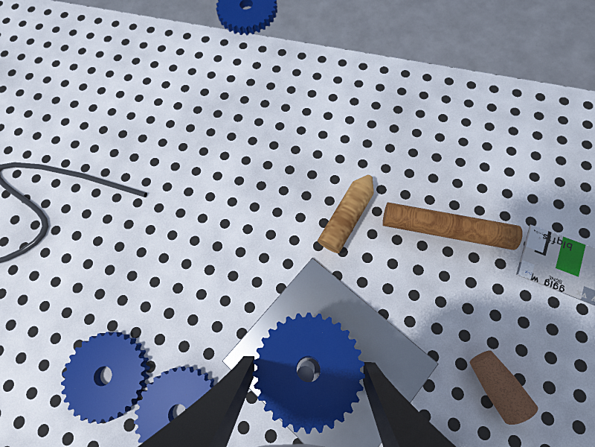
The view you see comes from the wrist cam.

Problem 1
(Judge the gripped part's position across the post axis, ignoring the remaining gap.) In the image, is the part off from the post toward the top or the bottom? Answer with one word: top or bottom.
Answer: top
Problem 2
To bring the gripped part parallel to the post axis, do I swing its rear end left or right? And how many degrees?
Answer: Left, 2 deg
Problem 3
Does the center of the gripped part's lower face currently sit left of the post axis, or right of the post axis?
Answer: Right
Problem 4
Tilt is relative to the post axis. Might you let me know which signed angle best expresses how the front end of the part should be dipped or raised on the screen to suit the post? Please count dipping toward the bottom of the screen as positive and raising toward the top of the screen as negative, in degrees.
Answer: -10°
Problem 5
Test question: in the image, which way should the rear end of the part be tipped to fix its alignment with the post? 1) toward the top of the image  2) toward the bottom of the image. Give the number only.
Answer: 2
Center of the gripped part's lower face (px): [308, 370]
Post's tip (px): [305, 375]
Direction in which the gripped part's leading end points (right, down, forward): [0.02, 0.46, 0.89]
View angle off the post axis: 6 deg
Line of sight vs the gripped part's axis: 5 deg
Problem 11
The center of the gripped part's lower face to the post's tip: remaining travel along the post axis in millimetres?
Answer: Hard to tell when looking along the axis: about 1 to 24 mm. A side view would help.
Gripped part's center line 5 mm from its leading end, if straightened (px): [308, 371]
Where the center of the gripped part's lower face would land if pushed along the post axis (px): [308, 368]
